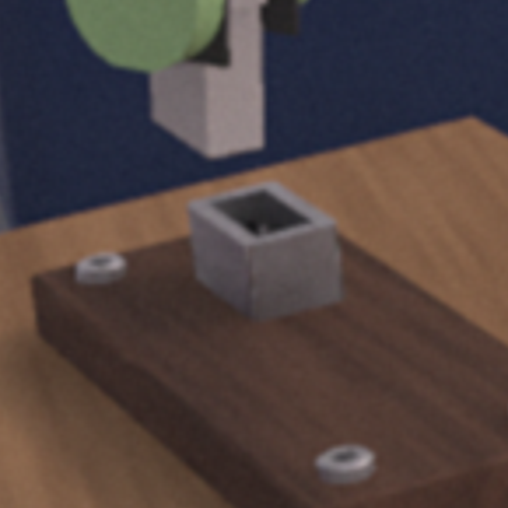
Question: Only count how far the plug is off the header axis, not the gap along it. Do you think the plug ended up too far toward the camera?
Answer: Yes
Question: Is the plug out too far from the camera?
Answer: No
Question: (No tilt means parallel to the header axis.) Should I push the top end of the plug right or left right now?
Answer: Left
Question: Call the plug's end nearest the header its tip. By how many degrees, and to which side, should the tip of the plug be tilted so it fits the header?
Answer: 5° to the right
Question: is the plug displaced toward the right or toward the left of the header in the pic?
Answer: toward the left
